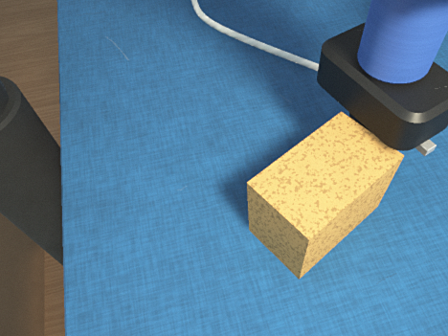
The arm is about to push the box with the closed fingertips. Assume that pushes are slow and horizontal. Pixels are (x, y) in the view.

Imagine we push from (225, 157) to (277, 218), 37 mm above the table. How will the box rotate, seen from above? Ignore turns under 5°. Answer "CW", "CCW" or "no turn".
CCW
